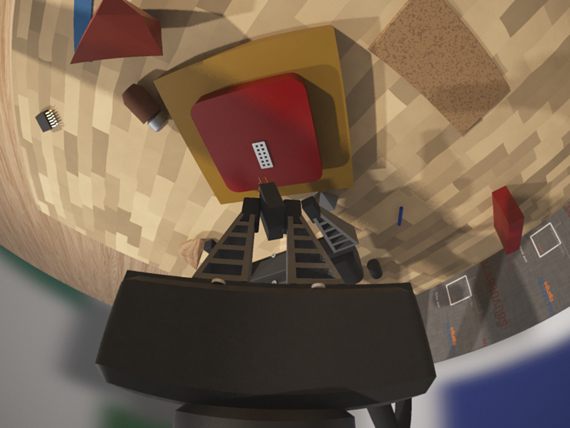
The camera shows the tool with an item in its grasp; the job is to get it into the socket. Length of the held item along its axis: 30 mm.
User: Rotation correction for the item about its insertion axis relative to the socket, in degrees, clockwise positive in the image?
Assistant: -17.7
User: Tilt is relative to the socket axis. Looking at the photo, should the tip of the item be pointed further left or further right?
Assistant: It should be pointed further right.
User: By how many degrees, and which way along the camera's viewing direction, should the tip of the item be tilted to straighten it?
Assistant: 11.1° toward the camera
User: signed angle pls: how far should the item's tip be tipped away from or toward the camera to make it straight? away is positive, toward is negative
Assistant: -11.1°
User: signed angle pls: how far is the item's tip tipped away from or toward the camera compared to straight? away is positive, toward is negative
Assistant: +11.1°
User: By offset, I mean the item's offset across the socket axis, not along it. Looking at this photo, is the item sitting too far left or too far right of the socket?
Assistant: It's sitting too far right.
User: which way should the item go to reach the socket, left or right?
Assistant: left
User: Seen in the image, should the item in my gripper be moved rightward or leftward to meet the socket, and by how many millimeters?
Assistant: Leftward, 4.1 mm
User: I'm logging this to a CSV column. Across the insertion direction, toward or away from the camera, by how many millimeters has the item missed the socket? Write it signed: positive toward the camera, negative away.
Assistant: 8.8
